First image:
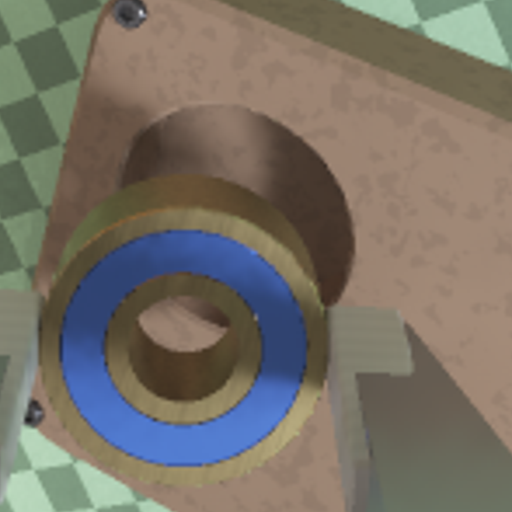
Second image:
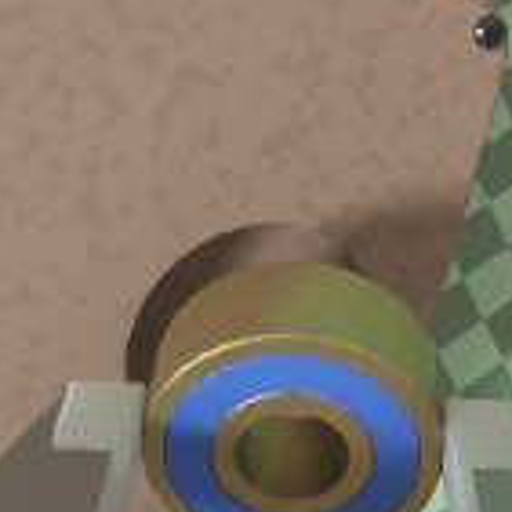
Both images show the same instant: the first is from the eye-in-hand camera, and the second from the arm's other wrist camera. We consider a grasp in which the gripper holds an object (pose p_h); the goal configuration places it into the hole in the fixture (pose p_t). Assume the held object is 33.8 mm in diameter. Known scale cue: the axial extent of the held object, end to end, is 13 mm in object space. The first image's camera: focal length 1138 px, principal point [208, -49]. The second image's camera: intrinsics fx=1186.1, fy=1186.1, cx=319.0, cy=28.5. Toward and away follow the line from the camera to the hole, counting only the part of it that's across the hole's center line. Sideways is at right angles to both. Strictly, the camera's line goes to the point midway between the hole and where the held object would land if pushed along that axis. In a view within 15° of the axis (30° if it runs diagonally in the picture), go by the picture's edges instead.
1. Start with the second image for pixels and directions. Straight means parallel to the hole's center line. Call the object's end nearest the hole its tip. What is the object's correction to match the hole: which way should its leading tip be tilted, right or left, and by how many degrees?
Left, 24.5 degrees

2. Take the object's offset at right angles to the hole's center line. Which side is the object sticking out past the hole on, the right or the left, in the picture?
right

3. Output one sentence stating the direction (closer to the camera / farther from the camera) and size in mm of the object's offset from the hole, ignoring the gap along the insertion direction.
The object is 3 mm closer to the camera.

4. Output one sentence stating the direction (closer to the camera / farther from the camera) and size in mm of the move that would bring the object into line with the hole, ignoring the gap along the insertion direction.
Move it 3 mm farther from the camera.

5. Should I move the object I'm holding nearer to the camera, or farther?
I should move it farther.
